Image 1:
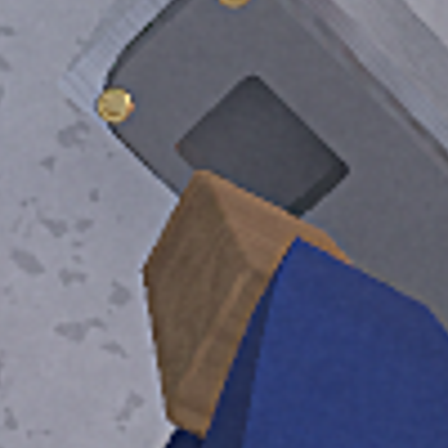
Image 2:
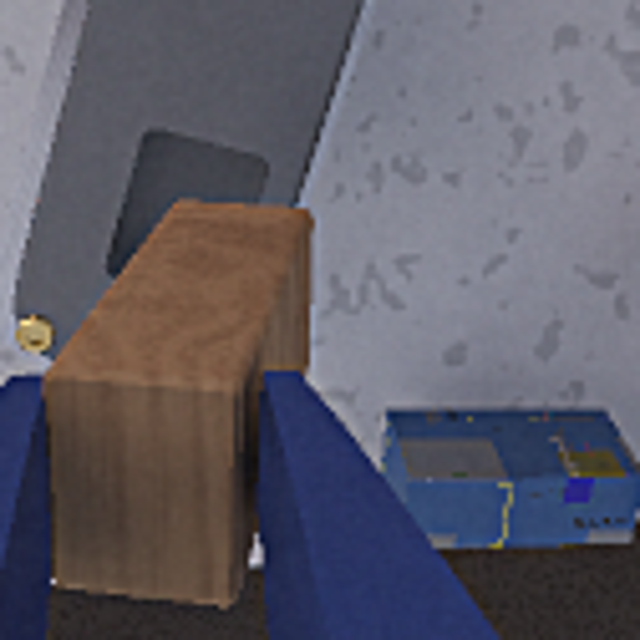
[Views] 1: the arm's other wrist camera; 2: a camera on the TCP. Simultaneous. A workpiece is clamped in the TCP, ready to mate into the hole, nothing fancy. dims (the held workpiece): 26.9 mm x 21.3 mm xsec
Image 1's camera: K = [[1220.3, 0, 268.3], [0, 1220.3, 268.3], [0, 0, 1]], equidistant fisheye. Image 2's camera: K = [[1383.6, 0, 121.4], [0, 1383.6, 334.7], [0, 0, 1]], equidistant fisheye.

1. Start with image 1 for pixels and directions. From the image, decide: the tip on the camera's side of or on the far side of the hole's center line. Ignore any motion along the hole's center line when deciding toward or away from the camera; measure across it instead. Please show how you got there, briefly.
Image 1: tip at [236, 254], hole at [262, 159]
Image 2: tip at [241, 289], hole at [186, 218]
Let g be the gap along the axis, d the offset away from image 1's camera, and s the offset to the right in image 1
s ≈ -2.9 mm
In image 1 it looks 16.7 mm out along the axis: 0.33 g + 0.94 d + 0.02 s = 16.7
In image 2 it looks 11.4 mm out along the axis: 0.34 g - 0.3 d - 0.89 s = 11.4
Solving: g = 31.8 mm, d = 6.7 mm
Answer: Far side

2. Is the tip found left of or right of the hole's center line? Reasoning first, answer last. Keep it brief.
Tip at [236, 254], hole at [262, 159]
Gap along the axis ≈ 31.9 mm
Pushed straight in, it lands at [244, 188]
Its miss has a component of 15.0 px left
Scale that way ≈ 5.14 px/mm
Offset = 15.0 / 5.14 = 2.9 mm
Answer: Left

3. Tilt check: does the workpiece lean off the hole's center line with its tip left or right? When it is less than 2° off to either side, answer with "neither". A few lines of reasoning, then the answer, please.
Tip at [236, 254]
20 mm back along its center line: [251, 285]
If it were straight, that would be at [230, 306]
The difference has a component of 18.7 px right
At about 6.4 px/mm, that's 18.7 / 6.4 = 2.9 mm
Its back end leans asin(2.9 / 20) = 8° that way, so its tip points left
Answer: Left

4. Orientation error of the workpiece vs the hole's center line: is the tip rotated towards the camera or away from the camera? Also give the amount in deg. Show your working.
Tip at [236, 254]
20 mm back along its center line: [251, 285]
If it were straight, that would be at [230, 306]
The difference has a component of 21.1 px towards the camera
At about 5.75 px/mm, that's 21.1 / 5.75 = 3.7 mm
Its back end leans asin(3.7 / 20) = 11° that way, so its tip points away from the camera
Answer: 11° away

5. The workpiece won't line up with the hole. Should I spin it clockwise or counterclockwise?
Spin it 16° clockwise.
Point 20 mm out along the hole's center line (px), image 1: [259, 196]
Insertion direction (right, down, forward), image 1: [0.02, -0.42, 0.91]
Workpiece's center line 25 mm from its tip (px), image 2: [212, 349]
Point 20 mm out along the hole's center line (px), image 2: [191, 260]
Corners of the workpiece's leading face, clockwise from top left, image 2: [177, 204], [308, 212], [303, 371], [177, 361]
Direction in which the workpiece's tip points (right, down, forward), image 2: [0.24, -0.35, 0.91]
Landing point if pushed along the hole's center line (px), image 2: [228, 217]
